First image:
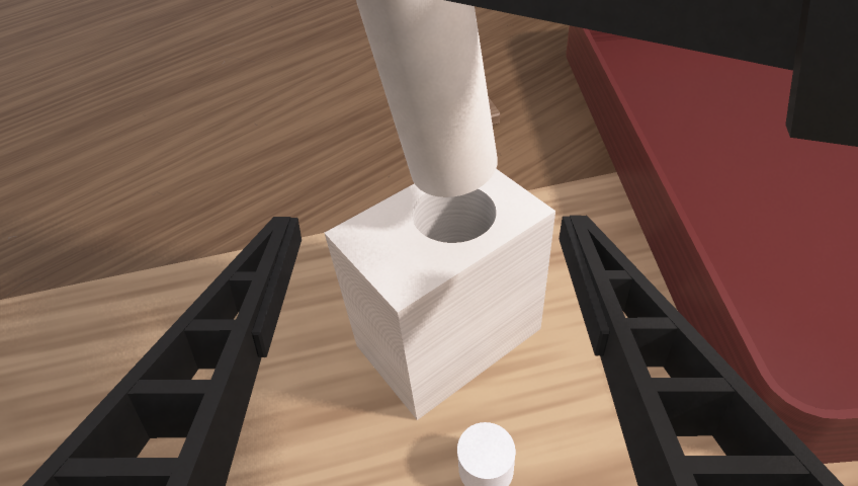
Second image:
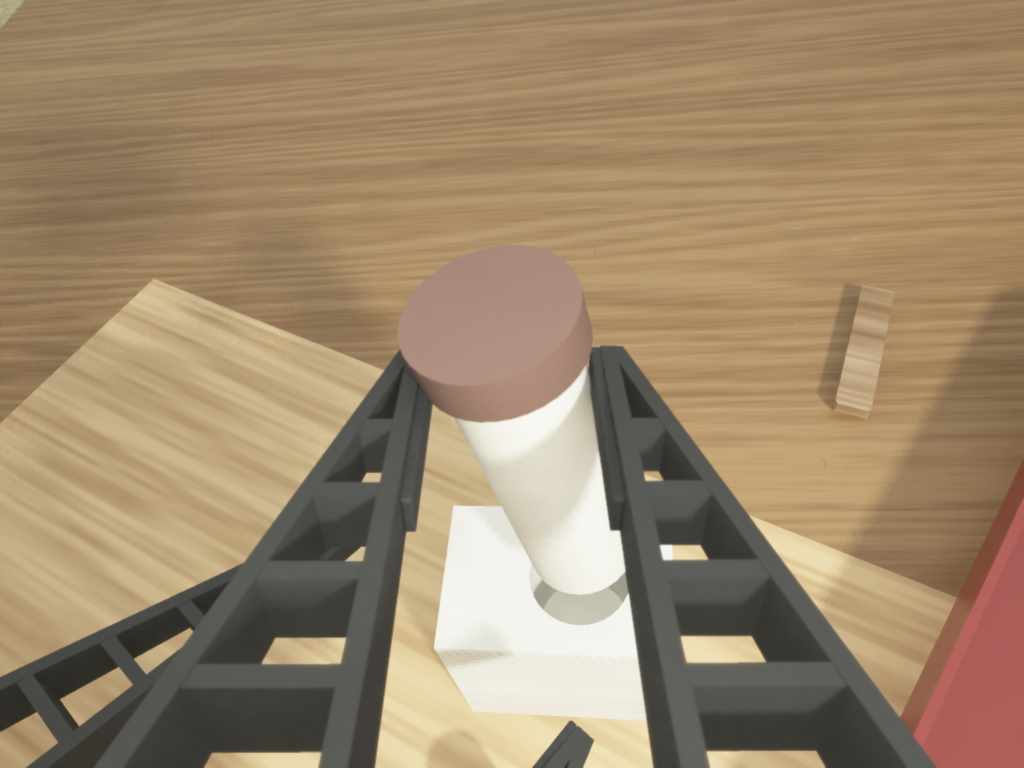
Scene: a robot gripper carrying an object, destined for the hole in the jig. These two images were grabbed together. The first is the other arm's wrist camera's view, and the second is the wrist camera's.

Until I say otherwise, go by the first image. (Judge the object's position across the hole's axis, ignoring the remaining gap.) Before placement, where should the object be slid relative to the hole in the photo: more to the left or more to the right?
It should be slid more to the left.
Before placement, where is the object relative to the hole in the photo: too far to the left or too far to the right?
It's too far to the right.
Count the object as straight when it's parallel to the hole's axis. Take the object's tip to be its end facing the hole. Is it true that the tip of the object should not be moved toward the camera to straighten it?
No
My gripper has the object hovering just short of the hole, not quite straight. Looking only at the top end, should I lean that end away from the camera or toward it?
Away from the camera.
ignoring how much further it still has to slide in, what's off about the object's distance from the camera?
it's too far
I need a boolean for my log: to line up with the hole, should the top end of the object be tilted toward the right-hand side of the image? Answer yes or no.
yes
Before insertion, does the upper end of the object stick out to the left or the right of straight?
left
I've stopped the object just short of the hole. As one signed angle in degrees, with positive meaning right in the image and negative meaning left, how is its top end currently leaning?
-8°
